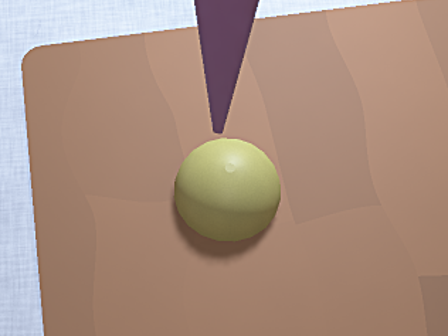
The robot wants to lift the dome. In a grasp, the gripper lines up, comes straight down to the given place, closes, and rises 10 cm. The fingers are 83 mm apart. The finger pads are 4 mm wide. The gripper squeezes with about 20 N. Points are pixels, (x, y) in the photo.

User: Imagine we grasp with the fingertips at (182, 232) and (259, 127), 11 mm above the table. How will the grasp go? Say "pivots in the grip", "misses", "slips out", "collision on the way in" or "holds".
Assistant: holds
